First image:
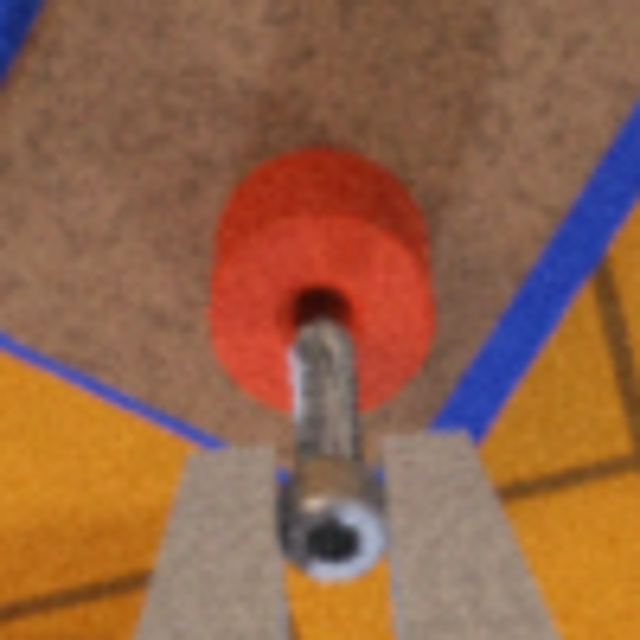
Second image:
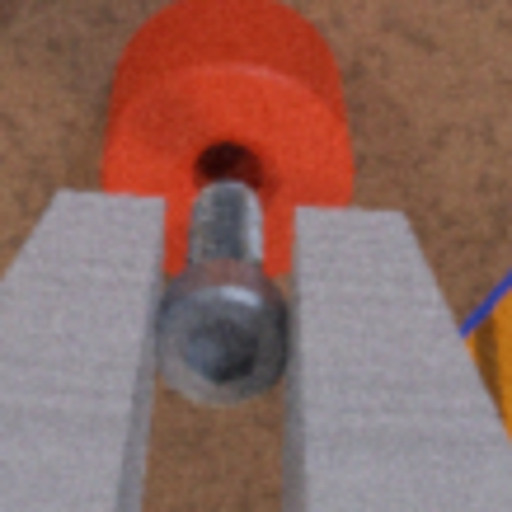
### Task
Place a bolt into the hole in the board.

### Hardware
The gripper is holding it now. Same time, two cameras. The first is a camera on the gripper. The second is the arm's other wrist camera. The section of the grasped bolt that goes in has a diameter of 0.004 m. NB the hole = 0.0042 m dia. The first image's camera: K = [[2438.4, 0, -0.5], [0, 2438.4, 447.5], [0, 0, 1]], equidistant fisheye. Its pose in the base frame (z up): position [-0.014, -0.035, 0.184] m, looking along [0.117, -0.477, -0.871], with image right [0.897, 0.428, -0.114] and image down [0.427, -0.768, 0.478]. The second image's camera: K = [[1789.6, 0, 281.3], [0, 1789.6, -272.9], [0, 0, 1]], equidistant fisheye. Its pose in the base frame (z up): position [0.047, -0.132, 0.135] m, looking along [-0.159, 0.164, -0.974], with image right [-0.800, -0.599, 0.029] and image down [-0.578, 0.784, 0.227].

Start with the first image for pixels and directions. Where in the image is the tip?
[323, 347]
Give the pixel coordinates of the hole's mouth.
[322, 320]
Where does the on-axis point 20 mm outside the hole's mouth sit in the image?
[322, 472]
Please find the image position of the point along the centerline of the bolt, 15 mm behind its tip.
[332, 497]
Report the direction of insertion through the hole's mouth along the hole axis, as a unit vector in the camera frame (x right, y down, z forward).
[0.11, -0.48, 0.87]
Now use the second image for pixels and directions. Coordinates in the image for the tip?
[226, 213]
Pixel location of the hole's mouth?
[227, 181]
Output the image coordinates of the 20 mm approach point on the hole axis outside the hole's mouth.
[228, 373]
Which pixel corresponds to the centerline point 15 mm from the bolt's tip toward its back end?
[222, 317]
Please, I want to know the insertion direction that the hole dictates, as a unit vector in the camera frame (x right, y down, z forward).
[-0.03, -0.23, 0.97]
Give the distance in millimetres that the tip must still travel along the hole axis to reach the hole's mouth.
4 mm
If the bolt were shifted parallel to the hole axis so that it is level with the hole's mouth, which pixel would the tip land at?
[226, 181]
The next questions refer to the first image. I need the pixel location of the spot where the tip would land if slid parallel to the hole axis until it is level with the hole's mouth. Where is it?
[322, 320]
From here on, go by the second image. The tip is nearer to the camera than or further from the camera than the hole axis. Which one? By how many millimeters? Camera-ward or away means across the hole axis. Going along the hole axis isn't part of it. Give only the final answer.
0 mm
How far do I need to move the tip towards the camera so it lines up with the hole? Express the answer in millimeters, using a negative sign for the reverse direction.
0
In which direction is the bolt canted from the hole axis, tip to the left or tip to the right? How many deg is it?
right, 1 deg
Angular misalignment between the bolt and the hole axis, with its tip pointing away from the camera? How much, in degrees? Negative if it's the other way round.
+9
